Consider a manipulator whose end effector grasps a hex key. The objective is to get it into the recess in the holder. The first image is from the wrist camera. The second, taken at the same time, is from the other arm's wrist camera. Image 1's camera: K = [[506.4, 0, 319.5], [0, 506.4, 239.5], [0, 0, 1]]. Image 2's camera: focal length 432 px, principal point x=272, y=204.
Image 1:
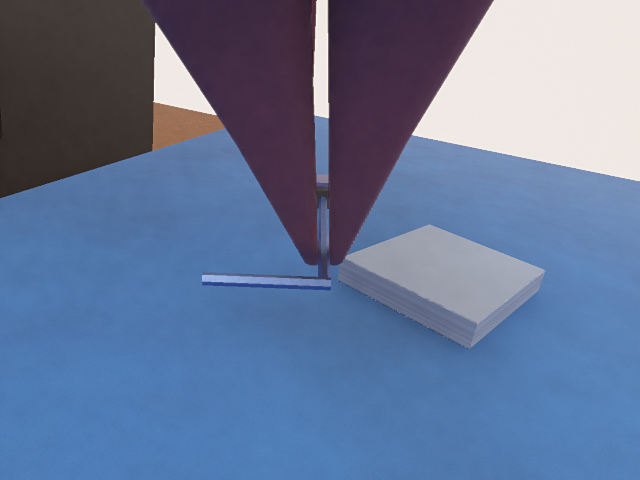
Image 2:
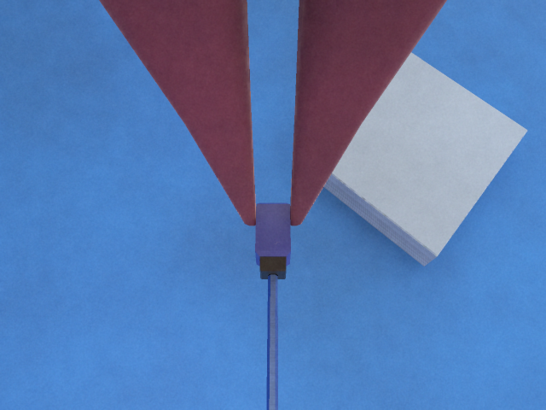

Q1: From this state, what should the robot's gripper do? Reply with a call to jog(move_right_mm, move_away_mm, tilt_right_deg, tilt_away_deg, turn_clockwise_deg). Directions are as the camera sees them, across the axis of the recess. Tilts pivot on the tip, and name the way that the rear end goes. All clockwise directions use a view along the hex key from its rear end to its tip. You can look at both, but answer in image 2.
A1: jog(0.0, 0.1, 0, 0, 0)
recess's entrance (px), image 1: x=322, y=199
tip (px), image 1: x=322, y=199
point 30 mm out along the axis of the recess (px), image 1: x=323, y=221
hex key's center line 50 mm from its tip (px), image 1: x=323, y=240
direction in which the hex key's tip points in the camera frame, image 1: [0.00, -0.32, 0.95]
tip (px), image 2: x=272, y=275
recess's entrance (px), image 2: x=273, y=275
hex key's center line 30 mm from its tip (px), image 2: x=272, y=378
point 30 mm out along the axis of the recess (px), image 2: x=273, y=377
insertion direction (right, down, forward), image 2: [0.00, -0.86, 0.51]
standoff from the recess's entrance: 0.2 mm
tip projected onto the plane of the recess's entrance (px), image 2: x=272, y=275
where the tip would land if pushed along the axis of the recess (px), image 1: x=322, y=199
